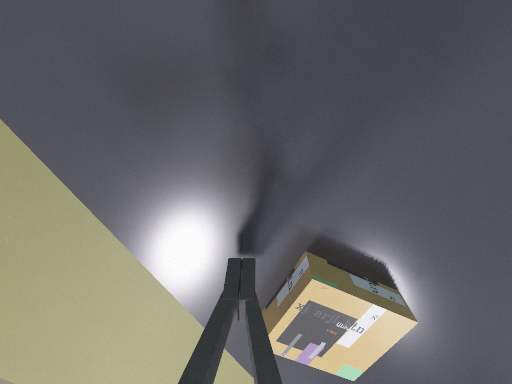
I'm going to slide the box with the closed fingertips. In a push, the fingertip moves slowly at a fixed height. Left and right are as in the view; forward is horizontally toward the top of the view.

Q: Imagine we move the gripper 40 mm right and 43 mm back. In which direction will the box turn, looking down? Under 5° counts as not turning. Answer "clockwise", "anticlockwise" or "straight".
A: anticlockwise
